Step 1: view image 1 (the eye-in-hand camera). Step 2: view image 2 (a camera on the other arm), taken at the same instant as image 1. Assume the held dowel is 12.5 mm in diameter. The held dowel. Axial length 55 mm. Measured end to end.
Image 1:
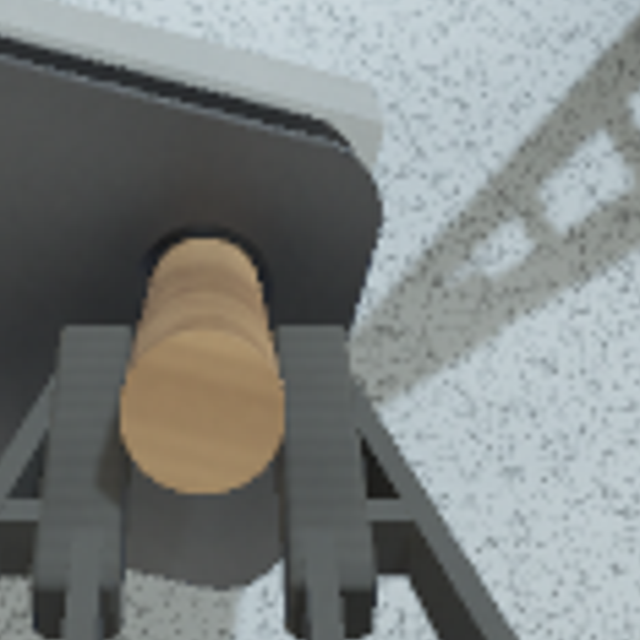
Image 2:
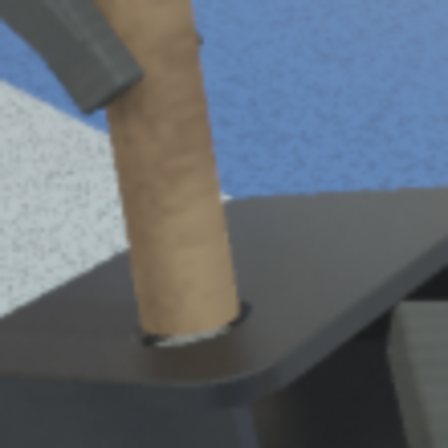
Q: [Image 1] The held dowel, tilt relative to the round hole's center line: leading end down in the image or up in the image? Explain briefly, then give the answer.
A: Leading end at (204, 292)
50 mm back along its center line: (202, 397)
If it were straight, that would be at (203, 446)
The difference has a component of 48.0 px up in the image
At about 12.07 px/mm, that's 48.0 / 12.07 = 4.0 mm
Its rear end leans asin(4.0 / 50) = 5° that way, so its leading end points down in the image
Final answer: down
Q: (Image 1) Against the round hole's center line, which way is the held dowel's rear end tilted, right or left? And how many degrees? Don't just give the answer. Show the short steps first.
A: Leading end at (204, 292)
50 mm back along its center line: (202, 397)
If it were straight, that would be at (203, 446)
The difference has a component of 1.1 px left
At about 12.73 px/mm, that's 1.1 / 12.73 = 0.1 mm
Its rear end leans asin(0.1 / 50) = 0° that way
Final answer: 0°
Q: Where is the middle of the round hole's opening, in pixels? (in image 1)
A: (203, 291)
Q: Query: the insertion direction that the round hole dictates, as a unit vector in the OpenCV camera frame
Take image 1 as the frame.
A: [0.00, -0.17, 0.99]
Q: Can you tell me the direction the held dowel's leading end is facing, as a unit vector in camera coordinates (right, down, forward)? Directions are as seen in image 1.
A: [0.00, -0.09, 1.00]
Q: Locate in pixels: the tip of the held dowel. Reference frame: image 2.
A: (190, 317)
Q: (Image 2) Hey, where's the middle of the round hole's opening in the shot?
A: (190, 321)
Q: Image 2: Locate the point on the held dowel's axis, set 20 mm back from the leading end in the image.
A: (165, 165)
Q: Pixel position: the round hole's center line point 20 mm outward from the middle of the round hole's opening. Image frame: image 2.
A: (154, 171)
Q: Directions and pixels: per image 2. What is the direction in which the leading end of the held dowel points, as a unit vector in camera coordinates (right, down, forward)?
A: [0.16, 0.96, 0.22]
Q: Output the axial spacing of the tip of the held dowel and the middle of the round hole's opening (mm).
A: 0.6
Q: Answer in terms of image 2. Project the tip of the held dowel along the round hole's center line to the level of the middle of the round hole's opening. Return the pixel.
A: (191, 321)
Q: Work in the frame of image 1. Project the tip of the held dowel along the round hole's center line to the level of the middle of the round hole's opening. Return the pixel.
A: (204, 290)
